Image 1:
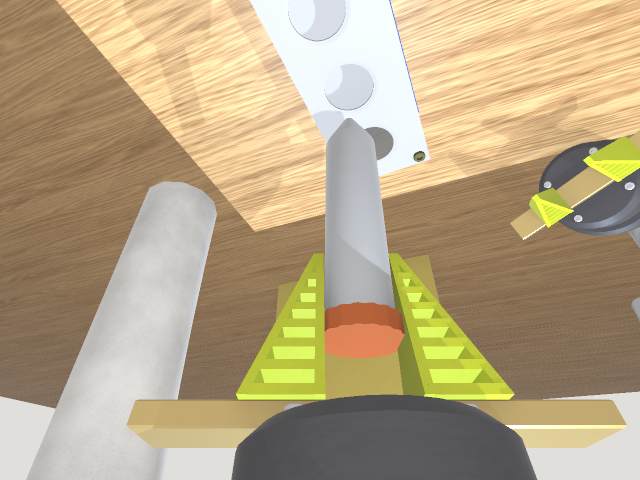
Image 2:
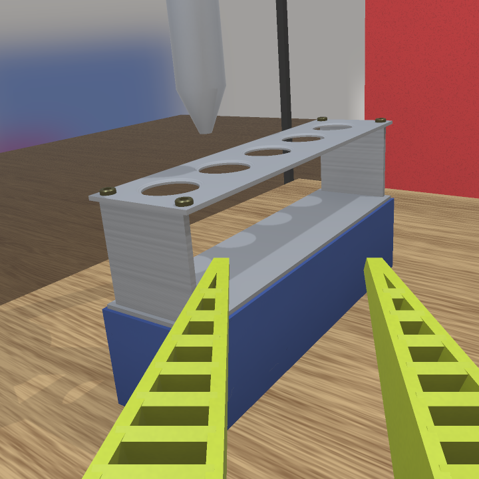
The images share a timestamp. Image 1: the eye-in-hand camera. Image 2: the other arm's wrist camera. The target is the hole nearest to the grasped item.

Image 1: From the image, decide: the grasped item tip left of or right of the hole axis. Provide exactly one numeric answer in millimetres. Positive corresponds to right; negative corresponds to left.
-1
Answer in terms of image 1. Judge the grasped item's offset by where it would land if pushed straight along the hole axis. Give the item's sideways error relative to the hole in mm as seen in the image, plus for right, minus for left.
-1 mm
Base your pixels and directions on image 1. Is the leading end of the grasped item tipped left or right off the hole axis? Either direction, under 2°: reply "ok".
ok
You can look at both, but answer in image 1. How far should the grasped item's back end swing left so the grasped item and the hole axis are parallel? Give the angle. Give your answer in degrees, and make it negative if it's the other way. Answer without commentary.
-1
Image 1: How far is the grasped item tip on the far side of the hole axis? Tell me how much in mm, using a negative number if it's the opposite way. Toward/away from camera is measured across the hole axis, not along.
8
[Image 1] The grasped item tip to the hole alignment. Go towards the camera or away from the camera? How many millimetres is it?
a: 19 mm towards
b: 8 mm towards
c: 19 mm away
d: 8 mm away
b
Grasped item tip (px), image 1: (349, 122)
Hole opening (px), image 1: (349, 89)
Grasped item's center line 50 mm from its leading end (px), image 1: (353, 198)
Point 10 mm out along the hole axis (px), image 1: (350, 100)
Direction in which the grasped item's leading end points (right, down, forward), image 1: [0.02, -0.79, 0.61]
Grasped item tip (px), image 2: (205, 133)
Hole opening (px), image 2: (224, 166)
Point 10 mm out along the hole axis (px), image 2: (222, 144)
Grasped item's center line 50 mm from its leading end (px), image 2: (193, 11)
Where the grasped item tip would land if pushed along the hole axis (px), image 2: (209, 169)
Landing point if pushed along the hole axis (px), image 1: (347, 104)
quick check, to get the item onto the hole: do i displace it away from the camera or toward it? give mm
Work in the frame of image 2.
away from the camera, 3 mm
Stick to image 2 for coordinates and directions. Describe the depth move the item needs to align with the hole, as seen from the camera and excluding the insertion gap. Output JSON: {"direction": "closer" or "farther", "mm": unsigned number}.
{"direction": "farther", "mm": 3}
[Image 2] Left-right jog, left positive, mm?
-7 mm
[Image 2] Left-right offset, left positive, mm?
7 mm
